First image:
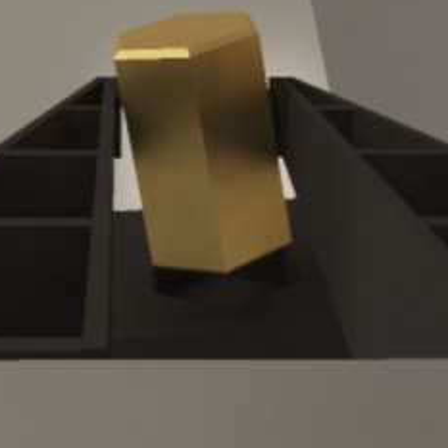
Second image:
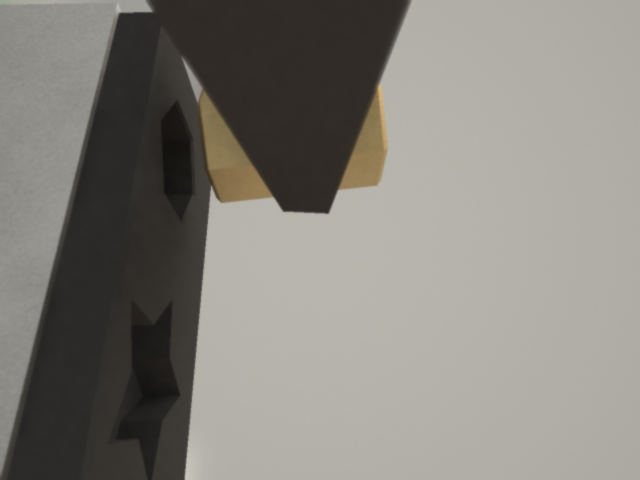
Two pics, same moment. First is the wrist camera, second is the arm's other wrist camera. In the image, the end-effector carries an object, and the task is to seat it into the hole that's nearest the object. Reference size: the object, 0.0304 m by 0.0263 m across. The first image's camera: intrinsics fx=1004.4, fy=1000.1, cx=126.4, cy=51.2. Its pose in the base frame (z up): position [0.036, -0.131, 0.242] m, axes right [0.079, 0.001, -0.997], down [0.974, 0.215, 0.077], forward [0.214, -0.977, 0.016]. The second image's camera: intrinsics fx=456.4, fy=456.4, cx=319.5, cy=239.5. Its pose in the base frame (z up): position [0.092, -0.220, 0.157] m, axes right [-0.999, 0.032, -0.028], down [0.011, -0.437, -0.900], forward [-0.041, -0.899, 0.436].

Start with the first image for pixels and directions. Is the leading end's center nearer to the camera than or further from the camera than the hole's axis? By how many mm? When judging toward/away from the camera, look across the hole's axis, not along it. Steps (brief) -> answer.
The first image: leading end at (219, 241), hole at (223, 268)
The second image: leading end at (209, 144), hole at (180, 162)
Let g be the gap along the axis, d the offset away from the first image's camera, and s the offset to the right in the first image
s ≈ -0.5 mm
In the first image it looks 5.2 mm out along the axis: 0.89 g + 0.45 d = 5.2
In the second image it looks -4.5 mm across the axis (down is positive): 0.64 d + 0.77 s = -4.5
Solving: g = 9.1 mm, d = -6.4 mm
Answer: nearer, 6.4 mm
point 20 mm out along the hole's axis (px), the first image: (217, 176)
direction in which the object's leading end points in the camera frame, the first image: [0.18, 0.95, 0.25]
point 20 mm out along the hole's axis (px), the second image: (255, 161)
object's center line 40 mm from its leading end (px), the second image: (363, 128)
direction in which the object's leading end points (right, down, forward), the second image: [-0.99, 0.12, -0.05]
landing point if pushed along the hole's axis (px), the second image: (174, 145)
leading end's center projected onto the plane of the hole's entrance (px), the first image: (221, 283)
